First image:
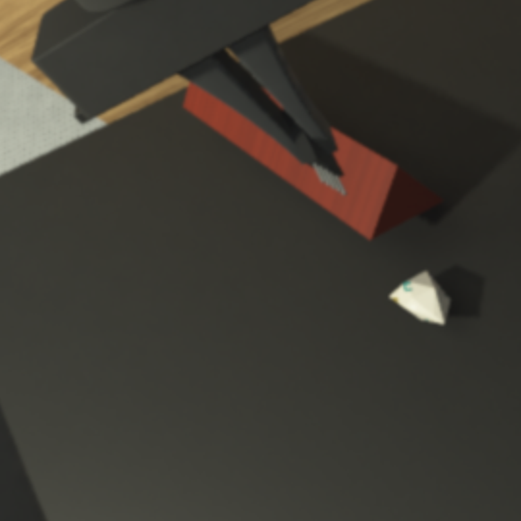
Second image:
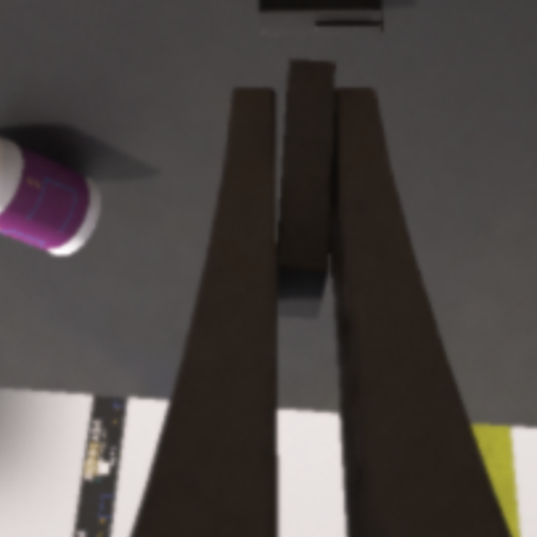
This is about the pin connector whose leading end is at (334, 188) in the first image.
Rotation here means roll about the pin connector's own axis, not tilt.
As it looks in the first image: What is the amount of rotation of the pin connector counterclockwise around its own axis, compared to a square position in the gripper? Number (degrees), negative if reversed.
+4
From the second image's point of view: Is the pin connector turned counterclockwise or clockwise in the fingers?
Clockwise
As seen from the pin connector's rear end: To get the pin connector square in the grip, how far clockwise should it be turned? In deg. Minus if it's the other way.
-4
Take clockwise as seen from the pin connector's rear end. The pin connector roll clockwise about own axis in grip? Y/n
Yes
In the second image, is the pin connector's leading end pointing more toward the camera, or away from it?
Away
